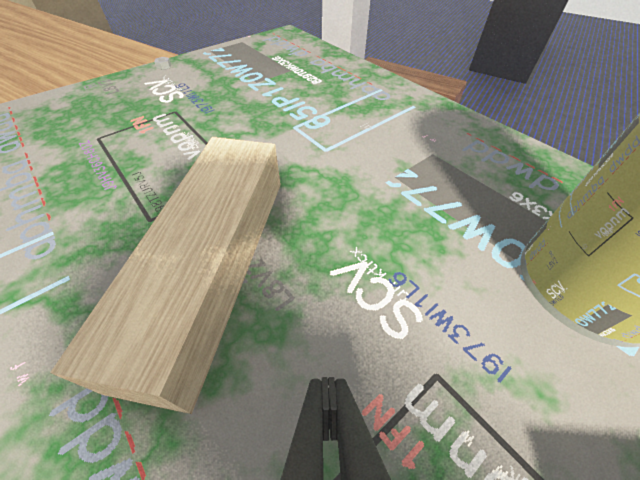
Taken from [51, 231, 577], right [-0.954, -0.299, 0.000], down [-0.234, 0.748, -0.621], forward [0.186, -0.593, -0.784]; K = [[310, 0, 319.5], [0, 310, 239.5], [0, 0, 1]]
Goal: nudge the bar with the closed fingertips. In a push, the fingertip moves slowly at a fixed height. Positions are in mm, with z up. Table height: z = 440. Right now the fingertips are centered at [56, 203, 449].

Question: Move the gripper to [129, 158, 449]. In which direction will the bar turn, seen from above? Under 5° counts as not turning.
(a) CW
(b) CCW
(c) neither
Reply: c

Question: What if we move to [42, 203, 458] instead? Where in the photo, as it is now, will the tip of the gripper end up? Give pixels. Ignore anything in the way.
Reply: [369, 398]
